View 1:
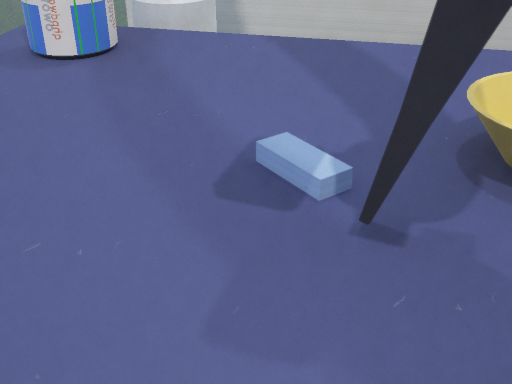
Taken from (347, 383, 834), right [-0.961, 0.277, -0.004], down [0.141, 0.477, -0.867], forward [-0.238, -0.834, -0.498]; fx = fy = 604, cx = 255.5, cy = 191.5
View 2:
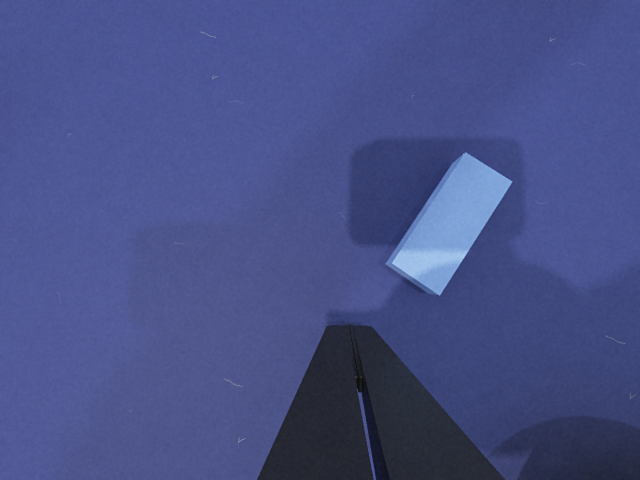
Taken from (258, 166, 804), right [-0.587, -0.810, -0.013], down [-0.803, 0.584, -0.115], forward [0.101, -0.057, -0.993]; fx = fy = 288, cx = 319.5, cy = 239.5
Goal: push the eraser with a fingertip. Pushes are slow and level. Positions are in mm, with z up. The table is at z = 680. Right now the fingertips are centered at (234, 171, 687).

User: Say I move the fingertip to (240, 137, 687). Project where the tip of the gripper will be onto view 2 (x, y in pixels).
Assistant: (406, 265)

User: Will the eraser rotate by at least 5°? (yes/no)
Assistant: no
